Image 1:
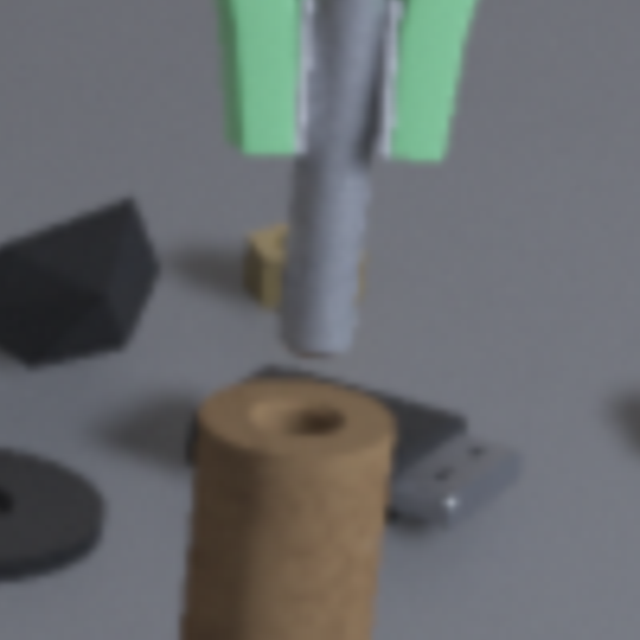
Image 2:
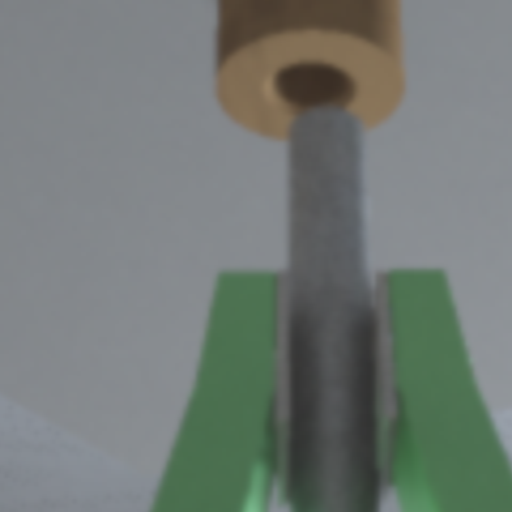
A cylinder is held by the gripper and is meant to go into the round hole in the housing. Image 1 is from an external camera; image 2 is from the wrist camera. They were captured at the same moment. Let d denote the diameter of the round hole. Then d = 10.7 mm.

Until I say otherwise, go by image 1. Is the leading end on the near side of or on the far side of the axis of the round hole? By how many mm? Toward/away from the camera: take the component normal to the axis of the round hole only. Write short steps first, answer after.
Image 1: leading end at (313, 350), round hole at (297, 417)
Image 2: leading end at (326, 120), round hole at (310, 90)
Let g be the gap along the axis, d the offset away from image 1's camera, and s the offset to the right in image 1
s ≈ 1.3 mm
In image 1 it looks 9.3 mm out along the axis: 0.92 g + 0.39 d = 9.3
In image 2 it looks 3.9 mm out along the axis: 0.81 g - 0.58 d + 0.1 s = 3.9
Solving: g = 8.1 mm, d = 4.8 mm
So: far side, 4.8 mm
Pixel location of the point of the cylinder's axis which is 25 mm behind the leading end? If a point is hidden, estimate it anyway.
(330, 179)
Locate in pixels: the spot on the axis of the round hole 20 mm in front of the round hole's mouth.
(310, 281)
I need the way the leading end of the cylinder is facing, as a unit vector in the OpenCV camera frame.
[-0.14, 0.94, 0.30]
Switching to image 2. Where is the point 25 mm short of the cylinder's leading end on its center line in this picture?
(329, 288)
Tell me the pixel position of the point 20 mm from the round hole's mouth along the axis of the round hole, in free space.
(311, 215)
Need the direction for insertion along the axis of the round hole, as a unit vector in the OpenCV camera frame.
[-0.01, -0.88, 0.48]
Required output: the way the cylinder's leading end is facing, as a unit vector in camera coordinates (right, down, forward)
[-0.01, -0.88, 0.48]
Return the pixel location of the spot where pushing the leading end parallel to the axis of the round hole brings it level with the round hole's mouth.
(325, 70)
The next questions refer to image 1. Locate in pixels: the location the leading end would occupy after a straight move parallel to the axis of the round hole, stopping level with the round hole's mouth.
(307, 404)
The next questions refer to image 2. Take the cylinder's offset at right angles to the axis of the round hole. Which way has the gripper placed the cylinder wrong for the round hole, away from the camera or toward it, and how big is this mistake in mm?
Toward the camera, 4.5 mm.
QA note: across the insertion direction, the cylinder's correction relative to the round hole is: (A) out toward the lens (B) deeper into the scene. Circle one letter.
B
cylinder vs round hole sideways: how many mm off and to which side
2.1 mm, right
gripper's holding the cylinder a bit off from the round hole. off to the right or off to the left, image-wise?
to the right
